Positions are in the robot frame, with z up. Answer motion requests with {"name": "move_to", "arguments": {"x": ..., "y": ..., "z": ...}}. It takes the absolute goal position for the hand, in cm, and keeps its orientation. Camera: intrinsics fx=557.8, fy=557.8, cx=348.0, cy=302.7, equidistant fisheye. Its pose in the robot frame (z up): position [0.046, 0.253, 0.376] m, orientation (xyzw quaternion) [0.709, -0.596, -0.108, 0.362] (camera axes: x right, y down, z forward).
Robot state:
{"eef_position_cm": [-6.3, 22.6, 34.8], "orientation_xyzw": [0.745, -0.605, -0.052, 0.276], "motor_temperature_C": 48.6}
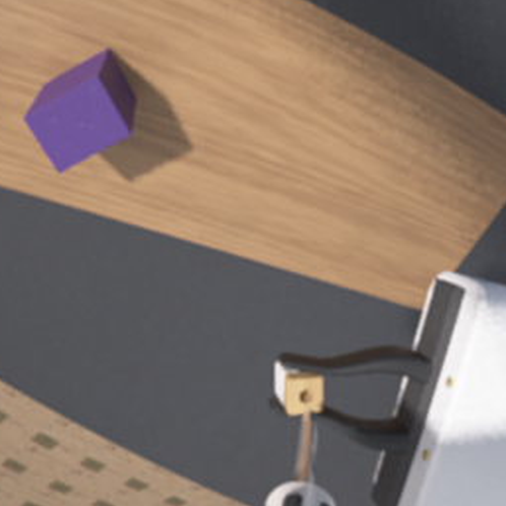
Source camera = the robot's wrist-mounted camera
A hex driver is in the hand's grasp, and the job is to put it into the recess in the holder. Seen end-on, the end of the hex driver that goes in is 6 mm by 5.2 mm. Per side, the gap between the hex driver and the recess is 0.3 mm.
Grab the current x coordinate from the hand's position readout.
-6.3

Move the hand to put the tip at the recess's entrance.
{"name": "move_to", "arguments": {"x": -6.7, "y": 22.4, "z": 33.5}}
